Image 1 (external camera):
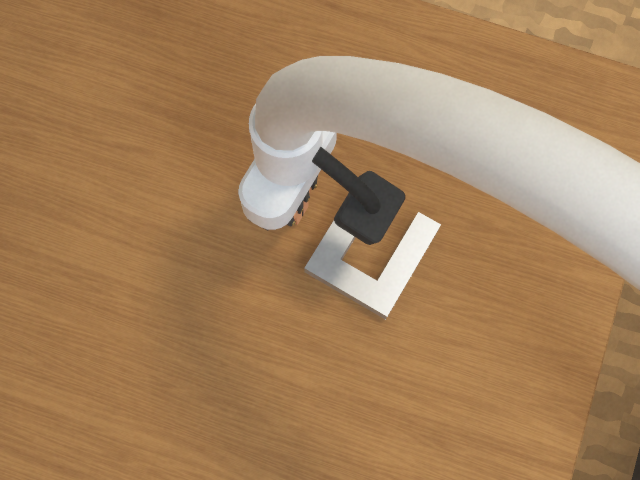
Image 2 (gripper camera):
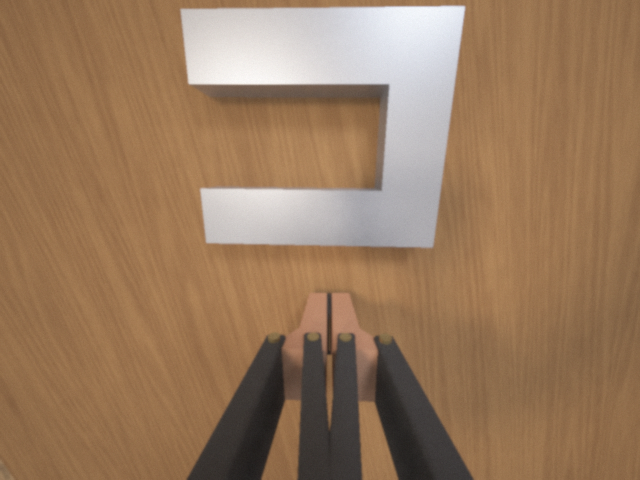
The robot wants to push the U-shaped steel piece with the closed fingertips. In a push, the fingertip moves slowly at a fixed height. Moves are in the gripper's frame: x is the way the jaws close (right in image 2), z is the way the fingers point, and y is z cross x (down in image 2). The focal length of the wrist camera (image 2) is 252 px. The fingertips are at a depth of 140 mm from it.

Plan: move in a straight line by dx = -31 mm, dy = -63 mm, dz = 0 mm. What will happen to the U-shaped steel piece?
It slides, and turns clockwise by about 20° (seen from above).

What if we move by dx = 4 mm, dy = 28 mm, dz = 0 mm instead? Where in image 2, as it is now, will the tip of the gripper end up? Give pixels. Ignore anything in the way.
[337, 354]

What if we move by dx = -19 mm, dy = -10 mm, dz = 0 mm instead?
[295, 296]

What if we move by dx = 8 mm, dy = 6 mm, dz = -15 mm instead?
[344, 338]

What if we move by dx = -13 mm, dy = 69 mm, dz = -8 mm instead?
[308, 421]
